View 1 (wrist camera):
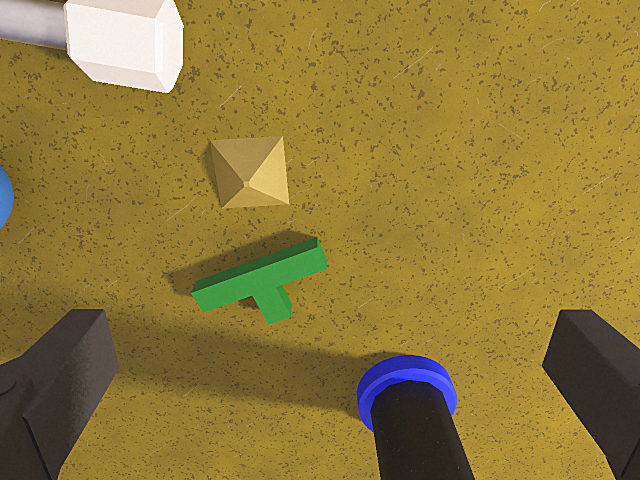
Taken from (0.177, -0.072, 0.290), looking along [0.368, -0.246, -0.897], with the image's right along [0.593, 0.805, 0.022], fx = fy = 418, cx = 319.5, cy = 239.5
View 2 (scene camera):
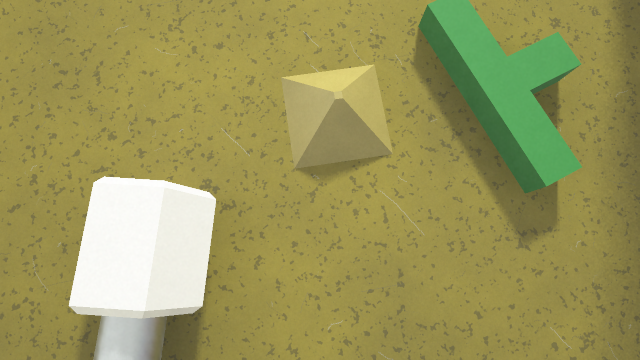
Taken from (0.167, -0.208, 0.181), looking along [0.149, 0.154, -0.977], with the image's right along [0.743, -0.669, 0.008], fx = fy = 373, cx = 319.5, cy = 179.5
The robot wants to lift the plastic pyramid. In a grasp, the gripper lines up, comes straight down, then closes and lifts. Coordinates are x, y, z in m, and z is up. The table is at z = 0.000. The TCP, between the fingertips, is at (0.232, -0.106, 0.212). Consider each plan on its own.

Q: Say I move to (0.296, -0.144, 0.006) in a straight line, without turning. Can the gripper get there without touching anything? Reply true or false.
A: true

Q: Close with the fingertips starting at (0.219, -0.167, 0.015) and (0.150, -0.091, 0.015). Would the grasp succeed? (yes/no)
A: no
